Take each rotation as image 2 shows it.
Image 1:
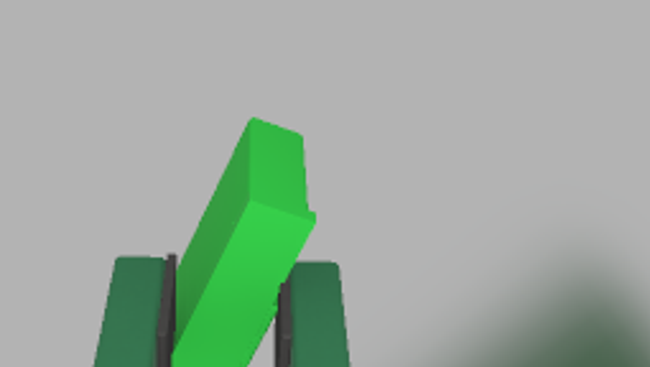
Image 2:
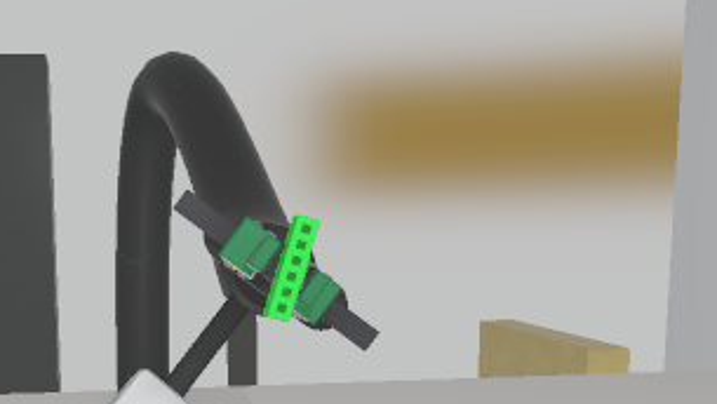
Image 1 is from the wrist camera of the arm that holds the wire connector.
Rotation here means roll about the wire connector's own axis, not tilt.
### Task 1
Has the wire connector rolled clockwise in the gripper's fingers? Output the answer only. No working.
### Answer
no
